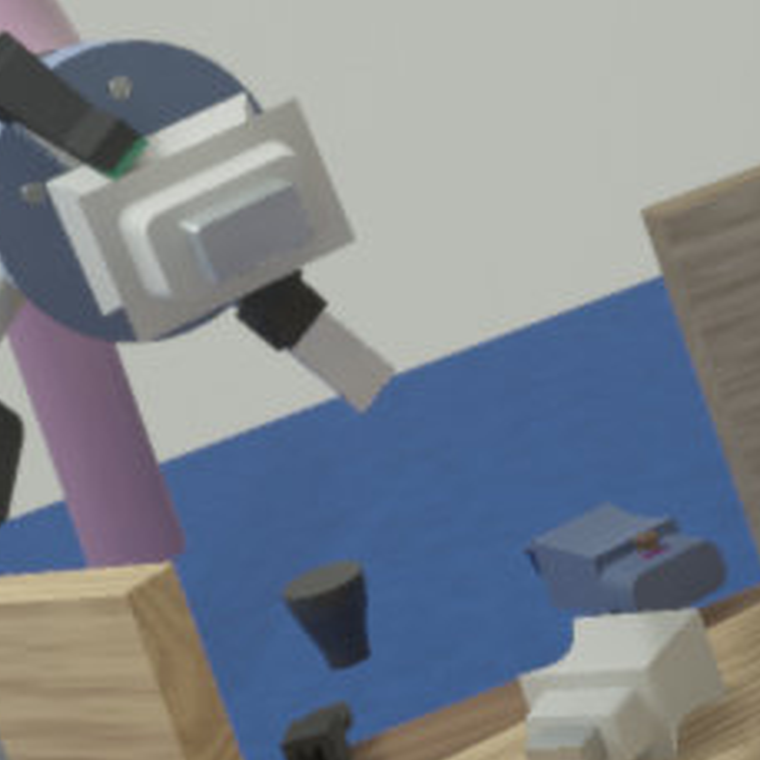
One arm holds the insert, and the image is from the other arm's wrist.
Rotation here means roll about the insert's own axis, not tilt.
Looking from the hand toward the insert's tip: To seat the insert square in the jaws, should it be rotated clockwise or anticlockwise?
clockwise

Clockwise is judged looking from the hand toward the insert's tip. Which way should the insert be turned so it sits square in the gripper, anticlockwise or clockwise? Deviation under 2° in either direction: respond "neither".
clockwise

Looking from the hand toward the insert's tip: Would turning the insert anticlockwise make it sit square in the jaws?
no

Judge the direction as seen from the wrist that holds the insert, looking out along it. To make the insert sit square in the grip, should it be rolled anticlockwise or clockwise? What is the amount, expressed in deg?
clockwise, 26°
